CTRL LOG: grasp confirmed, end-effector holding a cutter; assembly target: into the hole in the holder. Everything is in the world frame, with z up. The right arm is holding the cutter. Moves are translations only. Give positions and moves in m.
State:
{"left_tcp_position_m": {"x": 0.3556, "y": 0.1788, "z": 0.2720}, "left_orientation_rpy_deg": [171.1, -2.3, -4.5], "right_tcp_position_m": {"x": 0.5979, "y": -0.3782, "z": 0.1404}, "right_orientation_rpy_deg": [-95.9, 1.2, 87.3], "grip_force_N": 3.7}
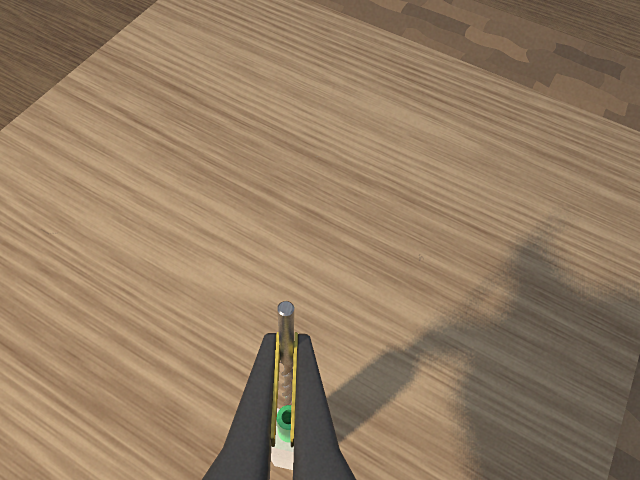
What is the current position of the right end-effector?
{"x": 0.5979, "y": -0.3782, "z": 0.1404}
